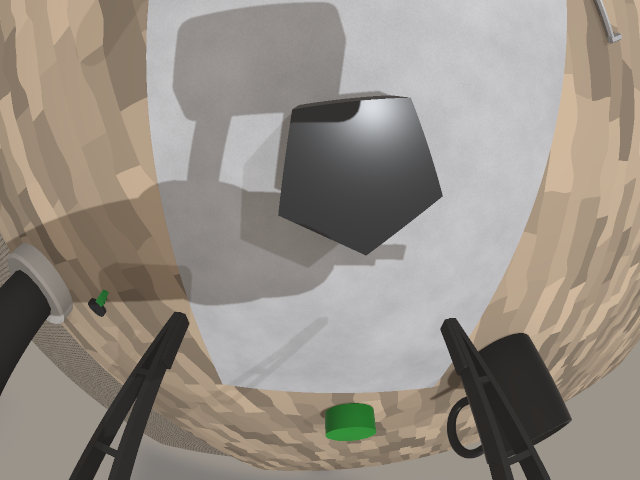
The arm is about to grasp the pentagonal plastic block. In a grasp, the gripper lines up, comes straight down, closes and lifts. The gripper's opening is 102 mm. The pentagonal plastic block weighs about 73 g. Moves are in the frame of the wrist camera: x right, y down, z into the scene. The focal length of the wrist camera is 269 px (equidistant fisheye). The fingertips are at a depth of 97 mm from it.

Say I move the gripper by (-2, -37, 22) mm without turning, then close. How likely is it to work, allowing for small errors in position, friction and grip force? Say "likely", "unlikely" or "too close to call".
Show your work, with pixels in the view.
Open fingertips: (203, 228) and (421, 233)
Their height above the table: 18 mm
Way in: clear.
The fingers overlap it by 12 mm from their tips.
They meet a corner or a slope.
That's too steep for friction to hold.
Answer: unlikely

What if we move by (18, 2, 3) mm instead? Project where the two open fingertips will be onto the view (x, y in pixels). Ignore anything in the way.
(231, 323) and (474, 321)
